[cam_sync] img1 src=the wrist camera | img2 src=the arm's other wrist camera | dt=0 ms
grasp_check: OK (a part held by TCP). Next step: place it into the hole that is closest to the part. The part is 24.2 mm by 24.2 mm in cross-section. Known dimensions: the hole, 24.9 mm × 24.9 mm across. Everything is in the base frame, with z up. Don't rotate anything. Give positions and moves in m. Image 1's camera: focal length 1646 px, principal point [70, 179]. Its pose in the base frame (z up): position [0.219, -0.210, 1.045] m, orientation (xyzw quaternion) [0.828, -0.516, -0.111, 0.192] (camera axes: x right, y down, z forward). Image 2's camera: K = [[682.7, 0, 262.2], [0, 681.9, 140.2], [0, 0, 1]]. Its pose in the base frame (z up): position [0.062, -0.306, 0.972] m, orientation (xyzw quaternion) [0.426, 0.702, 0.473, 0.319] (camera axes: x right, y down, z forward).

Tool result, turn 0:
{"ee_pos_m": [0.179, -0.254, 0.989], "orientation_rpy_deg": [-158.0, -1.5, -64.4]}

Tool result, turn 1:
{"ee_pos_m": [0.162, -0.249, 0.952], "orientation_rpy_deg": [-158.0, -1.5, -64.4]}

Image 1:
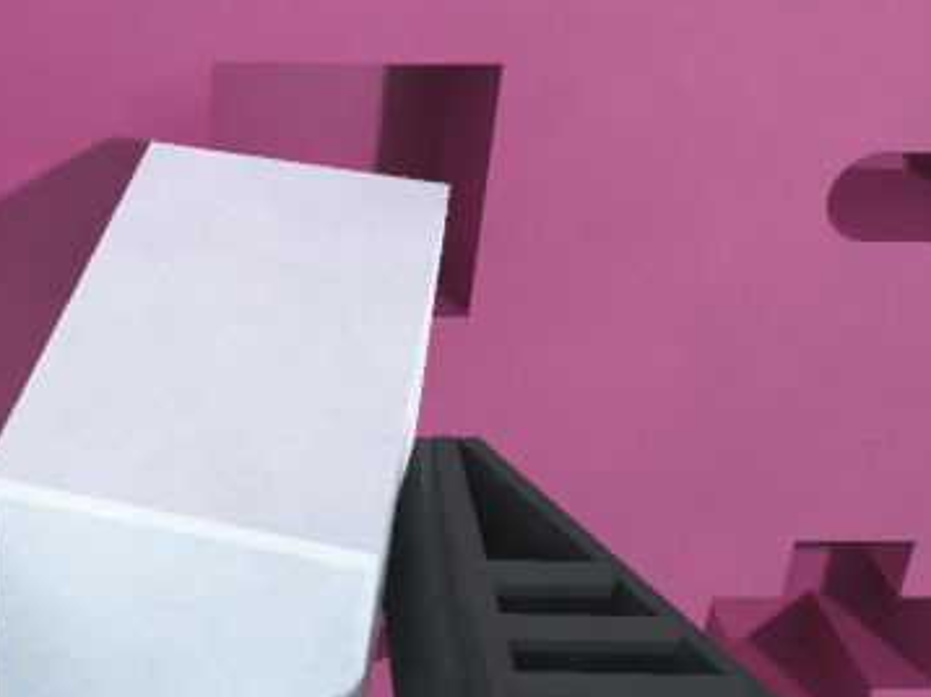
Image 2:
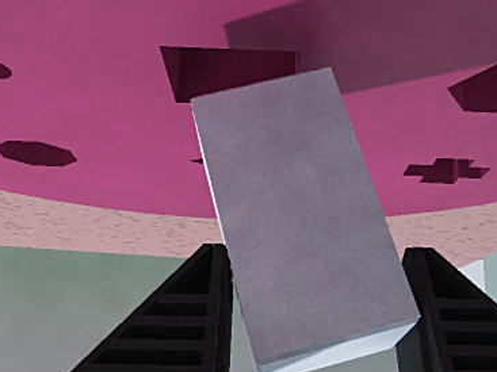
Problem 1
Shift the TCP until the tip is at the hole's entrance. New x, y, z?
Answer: [0.168, -0.253, 0.943]

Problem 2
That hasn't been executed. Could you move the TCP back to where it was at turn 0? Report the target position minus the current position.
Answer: [0.017, -0.005, 0.037]
